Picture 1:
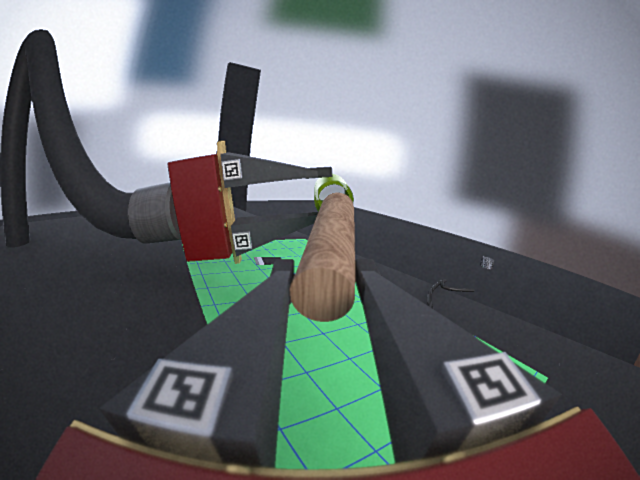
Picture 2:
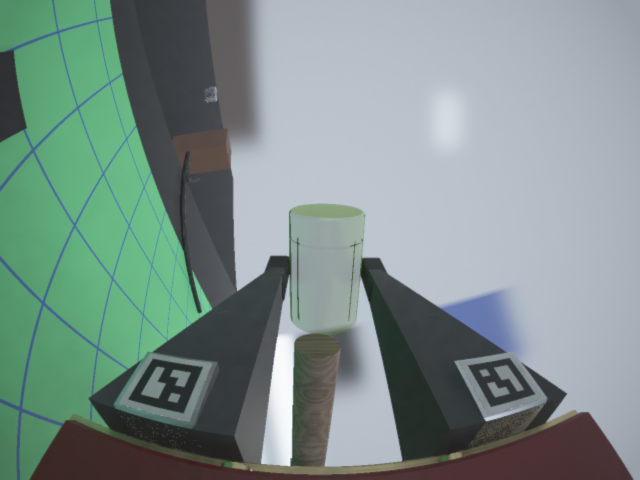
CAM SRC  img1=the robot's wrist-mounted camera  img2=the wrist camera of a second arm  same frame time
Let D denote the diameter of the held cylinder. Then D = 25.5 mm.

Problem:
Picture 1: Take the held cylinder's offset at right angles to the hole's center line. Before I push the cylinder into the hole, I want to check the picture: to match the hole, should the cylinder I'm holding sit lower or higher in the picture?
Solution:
higher
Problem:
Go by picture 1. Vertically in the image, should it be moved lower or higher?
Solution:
Higher
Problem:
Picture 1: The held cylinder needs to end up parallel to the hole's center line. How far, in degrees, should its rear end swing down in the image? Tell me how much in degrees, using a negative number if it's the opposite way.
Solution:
-3
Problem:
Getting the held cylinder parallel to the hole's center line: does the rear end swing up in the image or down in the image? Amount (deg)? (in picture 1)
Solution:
Up, 3°
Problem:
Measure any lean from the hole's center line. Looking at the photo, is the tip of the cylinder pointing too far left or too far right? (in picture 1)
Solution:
It's pointing too far right.
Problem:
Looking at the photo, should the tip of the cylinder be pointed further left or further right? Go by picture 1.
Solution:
It should be pointed further left.
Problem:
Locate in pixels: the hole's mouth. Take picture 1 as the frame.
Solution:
(334, 200)
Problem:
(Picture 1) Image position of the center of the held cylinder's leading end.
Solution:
(337, 208)
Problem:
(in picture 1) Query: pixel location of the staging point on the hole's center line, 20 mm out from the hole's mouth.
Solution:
(335, 205)
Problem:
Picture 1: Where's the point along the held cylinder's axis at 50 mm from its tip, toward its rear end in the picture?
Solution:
(333, 231)
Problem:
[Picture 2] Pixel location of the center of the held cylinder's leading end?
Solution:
(317, 344)
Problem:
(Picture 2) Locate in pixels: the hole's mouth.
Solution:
(323, 315)
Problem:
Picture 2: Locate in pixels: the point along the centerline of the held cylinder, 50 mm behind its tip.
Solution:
(312, 409)
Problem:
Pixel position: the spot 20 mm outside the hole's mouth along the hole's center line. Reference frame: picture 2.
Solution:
(322, 345)
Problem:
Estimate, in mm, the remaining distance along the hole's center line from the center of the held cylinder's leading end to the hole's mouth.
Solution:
20.0 mm
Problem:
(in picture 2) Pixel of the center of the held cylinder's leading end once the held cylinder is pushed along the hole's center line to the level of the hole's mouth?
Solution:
(318, 314)
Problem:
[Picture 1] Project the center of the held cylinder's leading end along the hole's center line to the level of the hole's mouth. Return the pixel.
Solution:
(335, 203)
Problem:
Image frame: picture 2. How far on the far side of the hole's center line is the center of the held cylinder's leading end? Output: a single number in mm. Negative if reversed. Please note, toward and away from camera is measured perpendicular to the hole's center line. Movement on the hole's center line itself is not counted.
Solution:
+1.1
